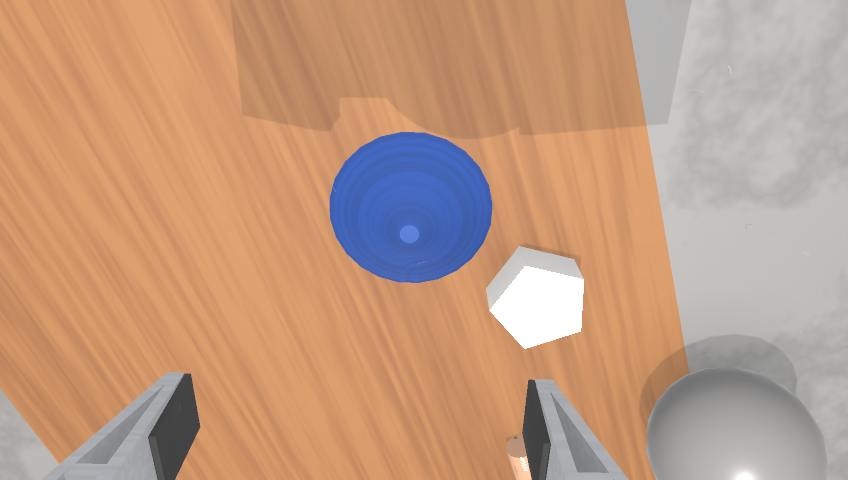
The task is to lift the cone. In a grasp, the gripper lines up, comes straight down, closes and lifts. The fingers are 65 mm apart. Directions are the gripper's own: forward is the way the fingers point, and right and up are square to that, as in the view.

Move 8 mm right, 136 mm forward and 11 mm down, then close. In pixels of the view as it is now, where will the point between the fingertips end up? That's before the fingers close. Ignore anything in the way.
(413, 203)

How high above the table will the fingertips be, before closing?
16 mm

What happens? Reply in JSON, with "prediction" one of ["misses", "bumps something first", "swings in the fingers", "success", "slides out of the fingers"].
{"prediction": "slides out of the fingers"}

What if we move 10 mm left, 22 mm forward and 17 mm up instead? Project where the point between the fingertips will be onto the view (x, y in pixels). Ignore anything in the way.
(323, 274)

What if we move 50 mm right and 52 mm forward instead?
(561, 279)

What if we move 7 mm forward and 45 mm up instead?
(358, 177)
